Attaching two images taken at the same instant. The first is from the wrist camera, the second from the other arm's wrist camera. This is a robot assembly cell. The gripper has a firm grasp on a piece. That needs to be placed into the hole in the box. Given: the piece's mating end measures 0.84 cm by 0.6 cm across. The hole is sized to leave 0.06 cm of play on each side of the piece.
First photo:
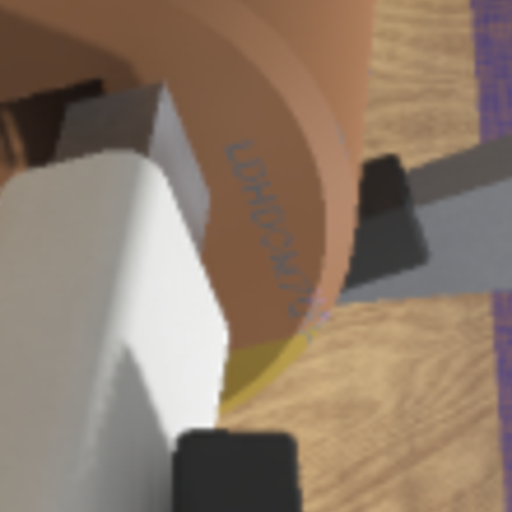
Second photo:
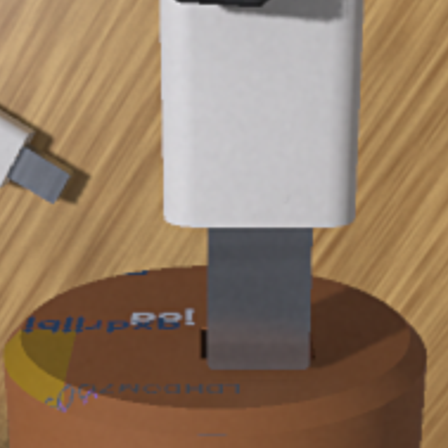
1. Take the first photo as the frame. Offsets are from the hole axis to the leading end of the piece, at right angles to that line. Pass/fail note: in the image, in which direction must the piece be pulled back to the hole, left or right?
Left
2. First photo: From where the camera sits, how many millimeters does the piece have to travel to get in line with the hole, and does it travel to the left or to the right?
3.8 mm, to the left
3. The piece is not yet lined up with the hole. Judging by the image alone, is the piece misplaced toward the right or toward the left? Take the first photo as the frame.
Toward the right
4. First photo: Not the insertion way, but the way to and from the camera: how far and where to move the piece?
2.3 mm farther from the camera
